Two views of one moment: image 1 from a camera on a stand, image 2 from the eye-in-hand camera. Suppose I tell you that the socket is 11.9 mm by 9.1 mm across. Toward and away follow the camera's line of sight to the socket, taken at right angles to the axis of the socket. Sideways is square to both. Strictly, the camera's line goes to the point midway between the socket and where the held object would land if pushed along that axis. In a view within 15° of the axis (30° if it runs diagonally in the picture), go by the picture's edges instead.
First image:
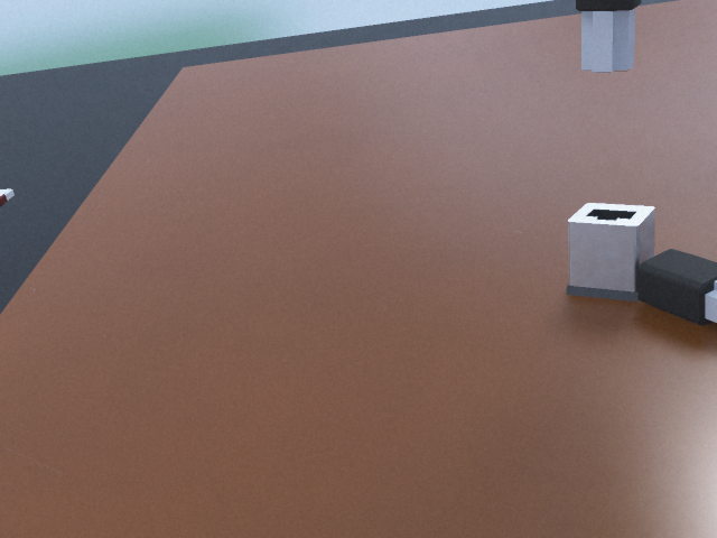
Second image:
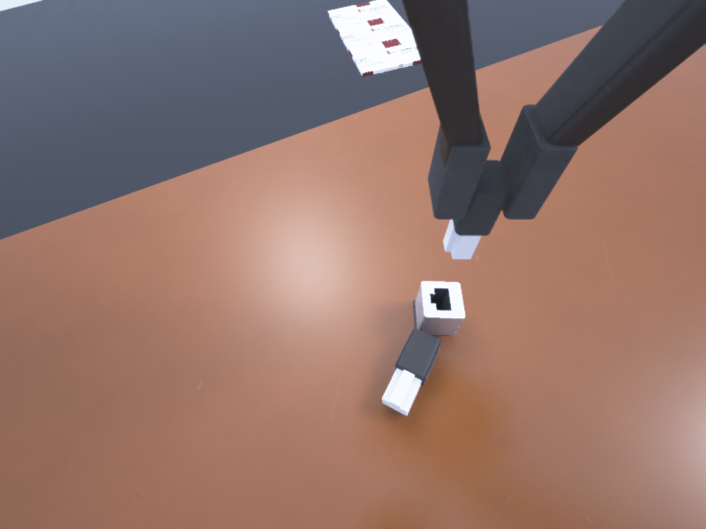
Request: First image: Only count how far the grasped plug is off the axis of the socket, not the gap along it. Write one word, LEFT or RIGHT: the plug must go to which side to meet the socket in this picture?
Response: RIGHT
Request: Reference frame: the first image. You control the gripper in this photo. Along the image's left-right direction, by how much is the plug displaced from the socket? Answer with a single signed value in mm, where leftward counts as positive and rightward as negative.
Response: +0.8 mm
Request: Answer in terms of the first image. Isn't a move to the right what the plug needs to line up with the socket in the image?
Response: Yes
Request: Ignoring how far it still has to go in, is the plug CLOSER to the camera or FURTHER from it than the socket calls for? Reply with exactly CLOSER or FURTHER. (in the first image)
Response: CLOSER
